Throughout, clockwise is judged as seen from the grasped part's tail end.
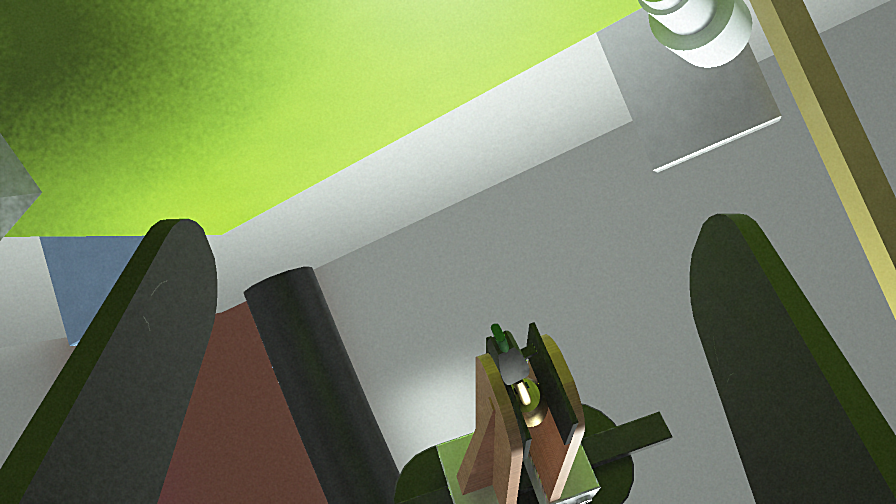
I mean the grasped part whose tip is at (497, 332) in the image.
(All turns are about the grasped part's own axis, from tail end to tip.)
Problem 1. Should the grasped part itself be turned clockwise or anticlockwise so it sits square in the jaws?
Anticlockwise

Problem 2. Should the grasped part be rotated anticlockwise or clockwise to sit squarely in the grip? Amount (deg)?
Anticlockwise, 4.9 degrees
